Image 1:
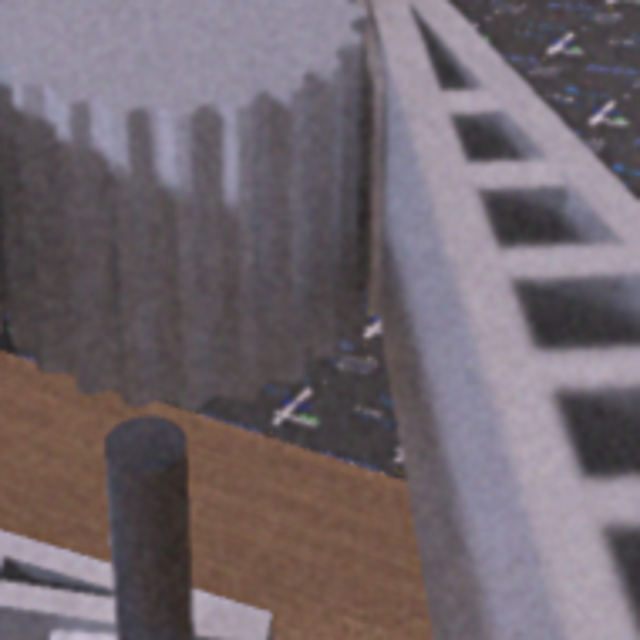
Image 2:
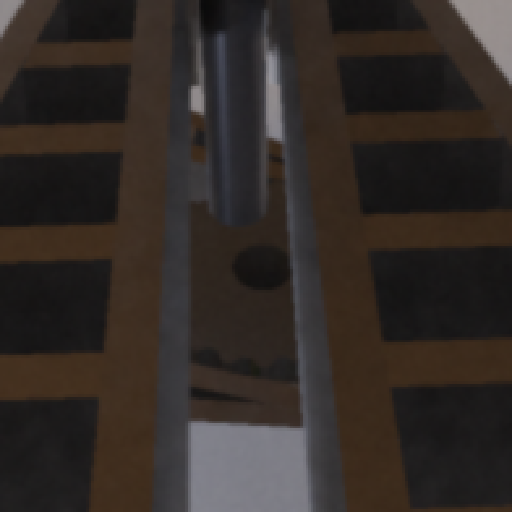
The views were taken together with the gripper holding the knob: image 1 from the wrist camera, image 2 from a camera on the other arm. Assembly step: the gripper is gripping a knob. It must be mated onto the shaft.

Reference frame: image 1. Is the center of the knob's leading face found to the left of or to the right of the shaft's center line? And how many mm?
Right, 3.0 mm
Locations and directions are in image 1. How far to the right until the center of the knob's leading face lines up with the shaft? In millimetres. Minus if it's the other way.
-3.0
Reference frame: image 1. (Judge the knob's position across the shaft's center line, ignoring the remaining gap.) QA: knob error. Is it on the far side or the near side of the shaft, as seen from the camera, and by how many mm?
Far side, 1.5 mm
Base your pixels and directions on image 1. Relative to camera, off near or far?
Far
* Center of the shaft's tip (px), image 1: [145, 443]
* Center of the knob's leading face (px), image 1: [183, 291]
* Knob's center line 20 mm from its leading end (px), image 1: [172, 25]
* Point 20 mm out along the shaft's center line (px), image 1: [132, 196]
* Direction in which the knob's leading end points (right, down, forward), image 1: [0.03, 0.90, 0.43]
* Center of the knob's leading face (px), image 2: [262, 266]
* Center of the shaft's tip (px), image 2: [238, 204]
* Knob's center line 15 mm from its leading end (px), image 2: [265, 367]
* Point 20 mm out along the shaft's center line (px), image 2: [243, 347]
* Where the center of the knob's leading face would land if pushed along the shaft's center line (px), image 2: [260, 183]
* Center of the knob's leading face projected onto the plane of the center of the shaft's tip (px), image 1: [188, 426]
